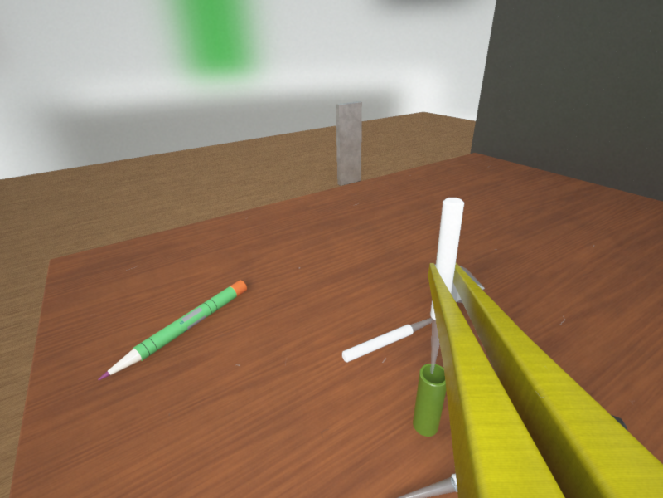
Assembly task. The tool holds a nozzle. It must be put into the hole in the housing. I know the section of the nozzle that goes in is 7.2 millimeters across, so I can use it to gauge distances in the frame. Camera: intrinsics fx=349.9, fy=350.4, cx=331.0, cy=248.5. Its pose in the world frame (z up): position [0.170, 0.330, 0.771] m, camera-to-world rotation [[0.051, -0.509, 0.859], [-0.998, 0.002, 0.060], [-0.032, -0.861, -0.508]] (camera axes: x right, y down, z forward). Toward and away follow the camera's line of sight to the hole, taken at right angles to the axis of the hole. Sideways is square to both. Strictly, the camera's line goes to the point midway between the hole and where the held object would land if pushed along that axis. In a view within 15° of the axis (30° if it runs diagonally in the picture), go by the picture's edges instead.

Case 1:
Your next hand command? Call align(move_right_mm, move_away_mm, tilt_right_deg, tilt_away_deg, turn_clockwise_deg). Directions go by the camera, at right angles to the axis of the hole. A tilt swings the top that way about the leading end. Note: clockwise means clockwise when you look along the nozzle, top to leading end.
align(1.5, 1.2, 2, -2, 0)
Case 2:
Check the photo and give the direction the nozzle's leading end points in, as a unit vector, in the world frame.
[-0.04, -0.02, -1.00]
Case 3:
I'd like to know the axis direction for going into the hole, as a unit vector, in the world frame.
[0.00, 0.00, -1.00]
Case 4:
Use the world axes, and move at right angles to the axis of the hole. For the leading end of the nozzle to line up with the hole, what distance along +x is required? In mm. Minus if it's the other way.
0.7
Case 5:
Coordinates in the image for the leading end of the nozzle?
[431, 372]
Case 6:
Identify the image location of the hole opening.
[434, 374]
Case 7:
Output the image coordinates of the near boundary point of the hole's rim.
[432, 383]
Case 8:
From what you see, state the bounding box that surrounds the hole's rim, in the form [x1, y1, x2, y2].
[422, 365, 446, 383]
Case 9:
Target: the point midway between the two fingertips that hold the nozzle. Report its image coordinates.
[441, 267]
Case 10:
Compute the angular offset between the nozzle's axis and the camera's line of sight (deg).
44°
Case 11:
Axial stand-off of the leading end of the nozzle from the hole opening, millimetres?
1.8 mm
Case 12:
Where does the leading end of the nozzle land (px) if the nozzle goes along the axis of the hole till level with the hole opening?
[431, 374]
